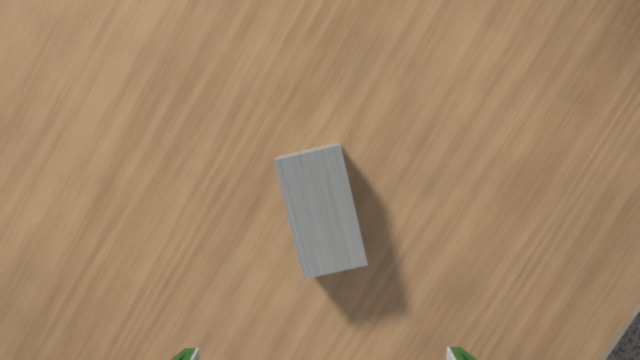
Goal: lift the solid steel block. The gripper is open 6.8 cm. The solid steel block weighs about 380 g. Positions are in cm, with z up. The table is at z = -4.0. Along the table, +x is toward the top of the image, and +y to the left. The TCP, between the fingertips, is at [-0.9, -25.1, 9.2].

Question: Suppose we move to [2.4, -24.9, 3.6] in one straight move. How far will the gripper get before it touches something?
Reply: All the way
